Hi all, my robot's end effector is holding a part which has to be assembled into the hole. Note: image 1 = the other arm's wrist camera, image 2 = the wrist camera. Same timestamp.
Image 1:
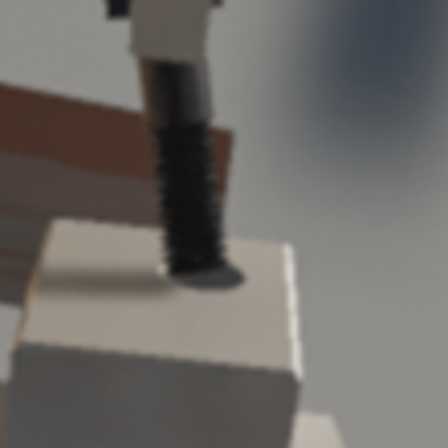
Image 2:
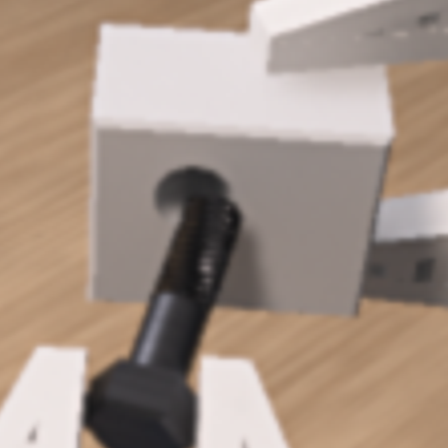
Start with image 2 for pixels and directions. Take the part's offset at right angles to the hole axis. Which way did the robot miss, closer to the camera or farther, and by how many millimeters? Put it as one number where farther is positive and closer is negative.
+0.7 mm
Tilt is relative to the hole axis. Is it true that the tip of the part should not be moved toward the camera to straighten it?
Yes
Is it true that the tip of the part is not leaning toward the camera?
No
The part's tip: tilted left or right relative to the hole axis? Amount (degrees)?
Right, 15°
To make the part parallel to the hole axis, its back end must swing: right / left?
Right
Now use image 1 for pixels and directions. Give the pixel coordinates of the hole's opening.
(202, 273)
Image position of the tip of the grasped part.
(197, 271)
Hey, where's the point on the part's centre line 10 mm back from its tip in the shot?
(182, 151)
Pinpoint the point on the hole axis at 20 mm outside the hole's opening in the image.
(230, 42)
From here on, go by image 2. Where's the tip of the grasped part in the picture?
(214, 211)
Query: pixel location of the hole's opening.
(193, 198)
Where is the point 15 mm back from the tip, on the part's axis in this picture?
(169, 337)
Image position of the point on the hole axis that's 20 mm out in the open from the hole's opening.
(188, 343)
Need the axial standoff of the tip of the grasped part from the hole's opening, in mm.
1.1 mm
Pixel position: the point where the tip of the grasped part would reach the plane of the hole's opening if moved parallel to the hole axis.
(214, 204)
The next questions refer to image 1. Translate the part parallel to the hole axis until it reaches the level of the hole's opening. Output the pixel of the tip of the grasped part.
(195, 282)
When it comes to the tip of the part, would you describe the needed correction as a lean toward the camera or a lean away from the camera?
Away
